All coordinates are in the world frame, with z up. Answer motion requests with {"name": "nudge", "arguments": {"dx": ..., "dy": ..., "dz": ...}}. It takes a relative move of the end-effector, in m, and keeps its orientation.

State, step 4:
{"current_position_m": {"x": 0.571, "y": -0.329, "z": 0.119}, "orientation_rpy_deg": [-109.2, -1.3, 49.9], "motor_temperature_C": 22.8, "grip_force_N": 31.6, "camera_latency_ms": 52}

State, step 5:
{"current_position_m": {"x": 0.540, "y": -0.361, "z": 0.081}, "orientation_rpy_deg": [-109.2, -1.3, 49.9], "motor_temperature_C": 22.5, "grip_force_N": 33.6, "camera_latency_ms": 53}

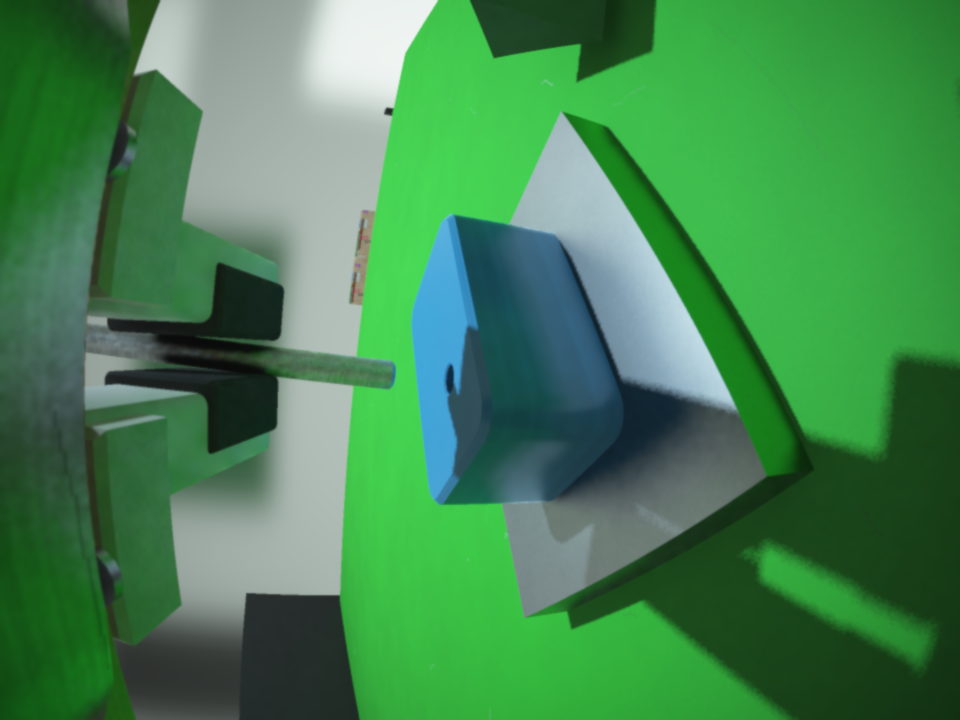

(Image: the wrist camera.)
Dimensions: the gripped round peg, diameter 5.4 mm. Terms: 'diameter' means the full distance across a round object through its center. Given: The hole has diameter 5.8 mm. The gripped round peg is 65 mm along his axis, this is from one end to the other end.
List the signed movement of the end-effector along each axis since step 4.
{"x": -0.031, "y": -0.032, "z": -0.038}
